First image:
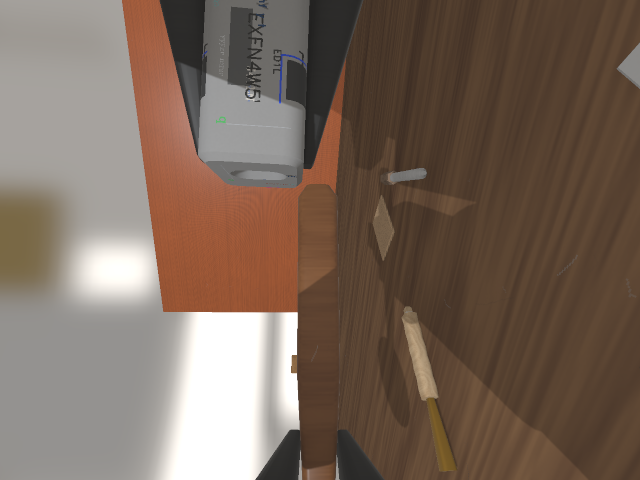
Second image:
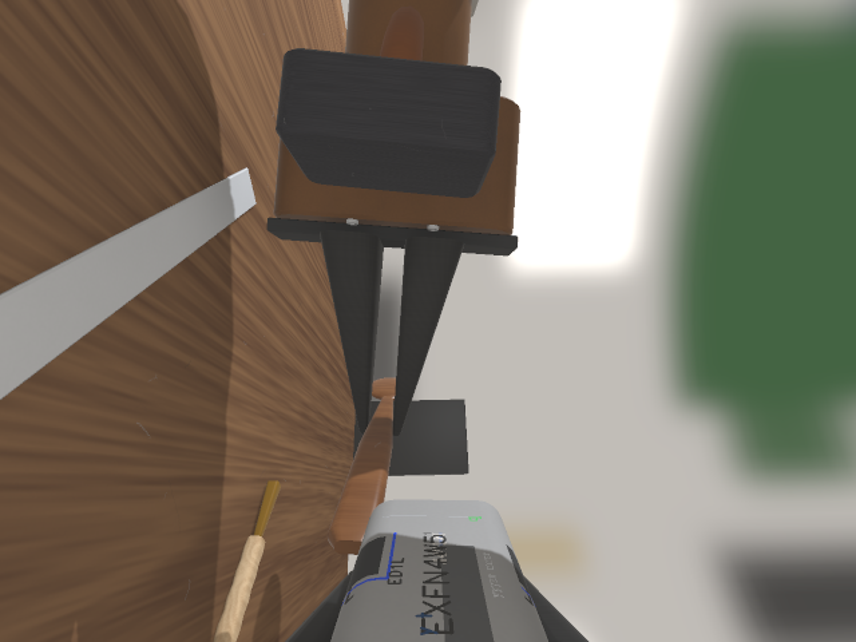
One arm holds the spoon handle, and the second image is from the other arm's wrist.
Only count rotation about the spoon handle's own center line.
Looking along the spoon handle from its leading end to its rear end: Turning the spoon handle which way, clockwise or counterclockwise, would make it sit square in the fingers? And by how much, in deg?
0.0 degrees
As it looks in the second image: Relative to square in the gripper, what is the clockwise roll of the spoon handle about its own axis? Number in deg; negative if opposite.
0.0
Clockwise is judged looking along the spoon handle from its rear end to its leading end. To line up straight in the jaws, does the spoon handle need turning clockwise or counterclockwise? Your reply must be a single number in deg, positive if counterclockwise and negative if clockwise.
0.0
